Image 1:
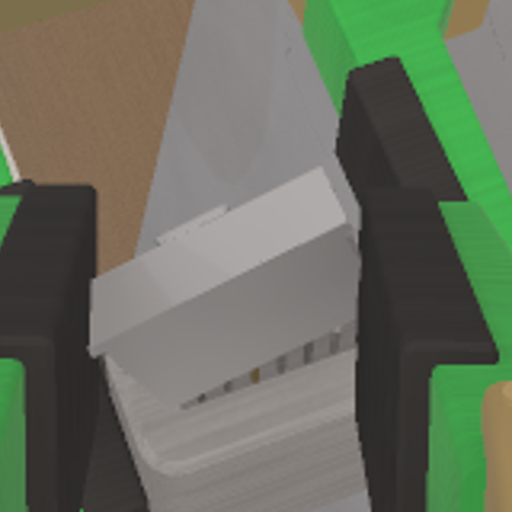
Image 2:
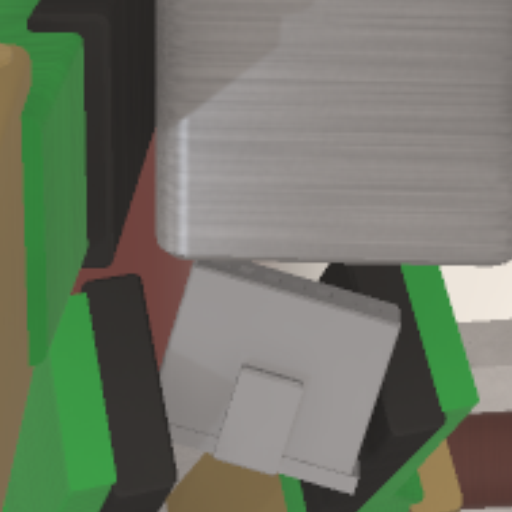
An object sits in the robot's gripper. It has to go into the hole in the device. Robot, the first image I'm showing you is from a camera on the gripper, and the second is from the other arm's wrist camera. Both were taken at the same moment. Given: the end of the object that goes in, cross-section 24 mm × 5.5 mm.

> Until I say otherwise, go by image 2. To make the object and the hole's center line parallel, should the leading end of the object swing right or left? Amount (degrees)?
Left, 16°

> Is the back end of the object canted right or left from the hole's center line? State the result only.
Left

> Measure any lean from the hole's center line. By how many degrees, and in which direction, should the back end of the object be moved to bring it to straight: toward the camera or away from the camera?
5°, away from the camera

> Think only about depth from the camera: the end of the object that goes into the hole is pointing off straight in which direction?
Away from the camera

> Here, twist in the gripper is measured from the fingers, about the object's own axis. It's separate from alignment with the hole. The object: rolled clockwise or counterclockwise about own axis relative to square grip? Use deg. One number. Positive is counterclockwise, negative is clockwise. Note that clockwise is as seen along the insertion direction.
22

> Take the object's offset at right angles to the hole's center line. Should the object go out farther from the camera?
No
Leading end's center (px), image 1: [266, 334]
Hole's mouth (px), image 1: [283, 343]
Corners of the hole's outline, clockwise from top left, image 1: [159, 356], [382, 277], [406, 329], [180, 411]
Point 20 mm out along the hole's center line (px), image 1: [289, 266]
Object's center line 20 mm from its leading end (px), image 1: [204, 258]
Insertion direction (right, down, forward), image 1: [0.02, 0.49, 0.87]
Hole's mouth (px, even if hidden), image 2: [322, 225]
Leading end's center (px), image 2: [298, 285]
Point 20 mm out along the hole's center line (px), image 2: [318, 389]
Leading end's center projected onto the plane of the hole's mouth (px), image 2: [299, 219]
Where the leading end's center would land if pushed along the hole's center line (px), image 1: [264, 362]
